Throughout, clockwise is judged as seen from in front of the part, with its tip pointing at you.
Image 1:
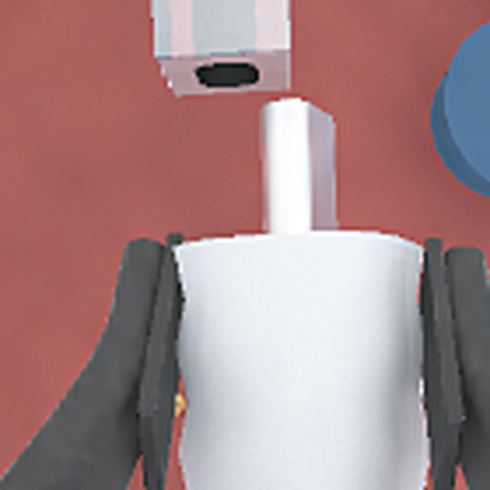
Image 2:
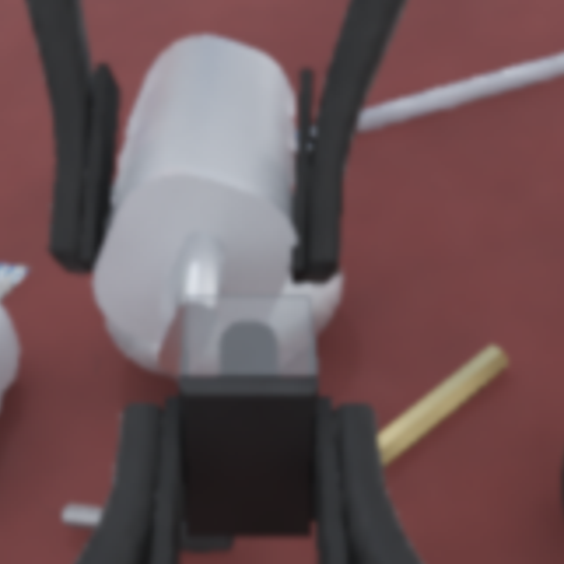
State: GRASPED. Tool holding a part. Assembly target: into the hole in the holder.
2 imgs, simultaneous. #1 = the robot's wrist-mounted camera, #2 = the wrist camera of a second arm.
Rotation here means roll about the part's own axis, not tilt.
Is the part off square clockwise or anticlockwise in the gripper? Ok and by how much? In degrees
clockwise, 21°
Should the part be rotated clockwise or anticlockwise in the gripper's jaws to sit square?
anticlockwise
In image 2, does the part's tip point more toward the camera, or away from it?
toward
